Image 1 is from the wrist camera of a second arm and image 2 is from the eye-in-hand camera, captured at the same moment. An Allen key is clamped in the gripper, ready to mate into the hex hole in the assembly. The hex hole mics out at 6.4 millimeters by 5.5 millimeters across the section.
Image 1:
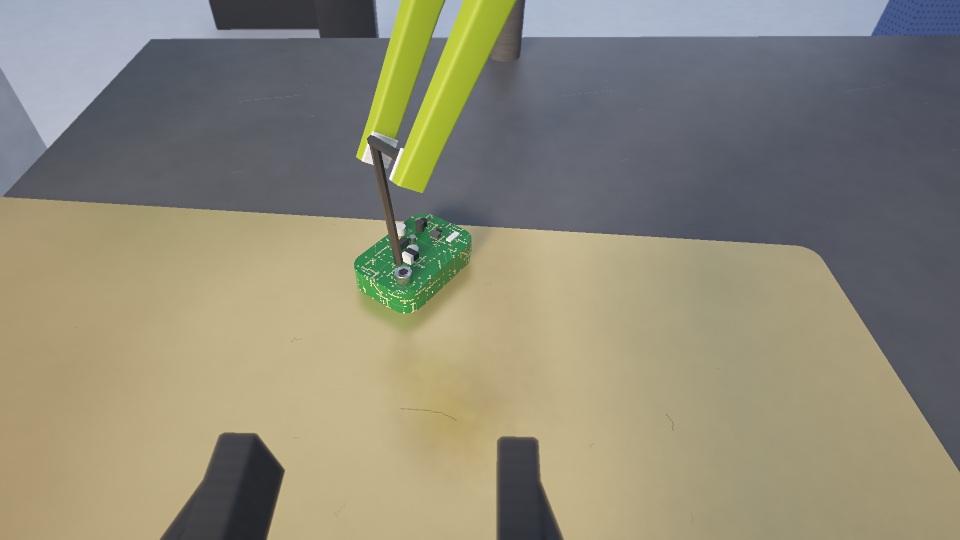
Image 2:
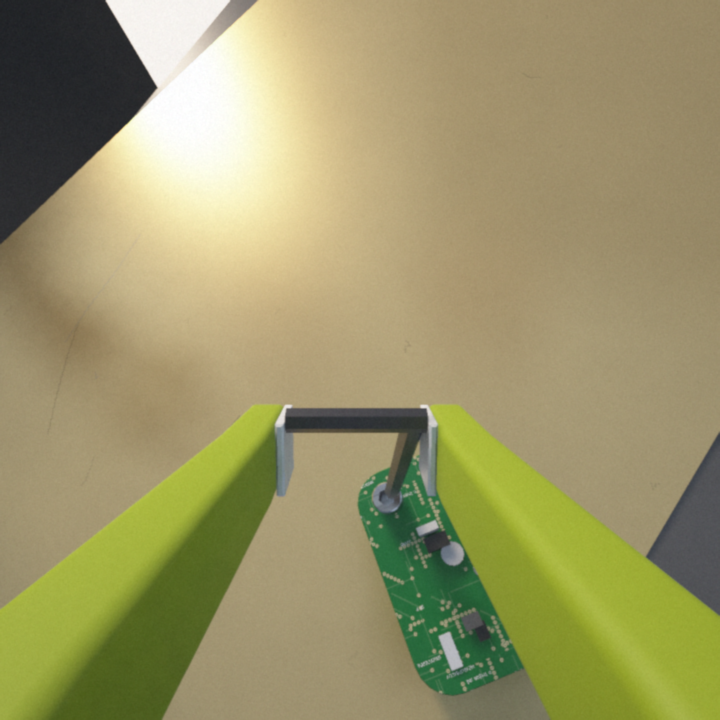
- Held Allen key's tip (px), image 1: (399, 264)
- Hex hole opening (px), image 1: (403, 271)
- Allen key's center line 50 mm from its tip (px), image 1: (384, 190)
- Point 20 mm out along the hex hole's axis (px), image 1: (401, 246)
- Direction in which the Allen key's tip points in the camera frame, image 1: [0.08, 0.81, 0.57]
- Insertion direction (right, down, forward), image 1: [-0.04, 0.74, 0.68]
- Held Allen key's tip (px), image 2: (392, 491)
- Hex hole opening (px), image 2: (386, 497)
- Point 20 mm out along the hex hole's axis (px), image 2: (379, 487)
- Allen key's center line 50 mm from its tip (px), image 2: (403, 455)
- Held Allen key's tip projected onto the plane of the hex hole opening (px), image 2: (393, 494)
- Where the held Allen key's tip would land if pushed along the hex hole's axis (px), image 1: (399, 269)

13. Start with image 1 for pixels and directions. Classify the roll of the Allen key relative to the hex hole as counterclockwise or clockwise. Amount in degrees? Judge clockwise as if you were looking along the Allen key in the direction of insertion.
Clockwise, 20°

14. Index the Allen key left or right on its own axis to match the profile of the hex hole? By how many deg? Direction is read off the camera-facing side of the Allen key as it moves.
Right, 20°

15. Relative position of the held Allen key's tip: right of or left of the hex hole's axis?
Left

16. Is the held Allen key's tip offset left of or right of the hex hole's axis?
Left

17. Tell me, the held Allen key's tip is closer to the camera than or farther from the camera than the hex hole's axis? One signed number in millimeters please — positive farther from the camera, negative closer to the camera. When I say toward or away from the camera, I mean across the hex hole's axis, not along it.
2

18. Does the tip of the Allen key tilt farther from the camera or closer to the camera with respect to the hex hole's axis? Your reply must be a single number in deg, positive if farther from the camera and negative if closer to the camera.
-8

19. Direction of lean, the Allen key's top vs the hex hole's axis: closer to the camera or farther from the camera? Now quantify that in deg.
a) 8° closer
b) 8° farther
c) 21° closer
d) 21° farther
b

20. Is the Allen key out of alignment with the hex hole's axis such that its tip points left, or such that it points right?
Right

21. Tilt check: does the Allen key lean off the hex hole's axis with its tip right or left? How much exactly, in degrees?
Right, 6°
